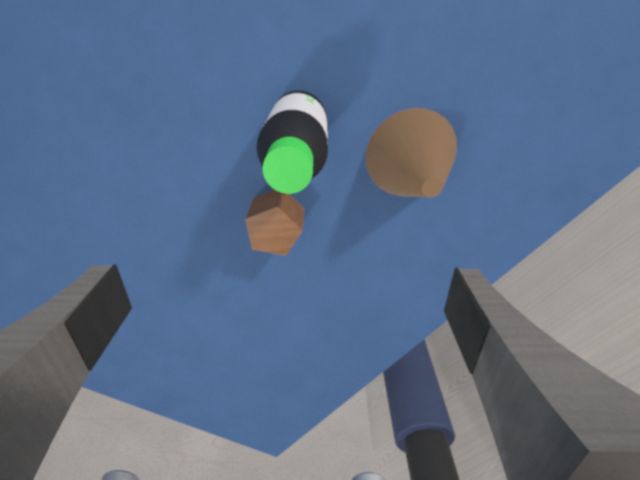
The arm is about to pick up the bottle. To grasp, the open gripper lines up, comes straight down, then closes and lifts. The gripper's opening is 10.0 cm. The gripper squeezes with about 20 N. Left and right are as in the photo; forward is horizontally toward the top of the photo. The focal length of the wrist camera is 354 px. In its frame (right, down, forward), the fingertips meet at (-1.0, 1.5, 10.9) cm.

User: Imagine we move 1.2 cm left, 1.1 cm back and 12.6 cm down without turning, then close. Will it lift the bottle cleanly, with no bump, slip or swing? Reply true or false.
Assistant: true

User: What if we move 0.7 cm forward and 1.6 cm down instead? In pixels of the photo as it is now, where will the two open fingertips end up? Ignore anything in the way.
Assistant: (140, 240) and (438, 243)

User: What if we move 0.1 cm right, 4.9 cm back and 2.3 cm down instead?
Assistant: (186, 340) and (413, 342)
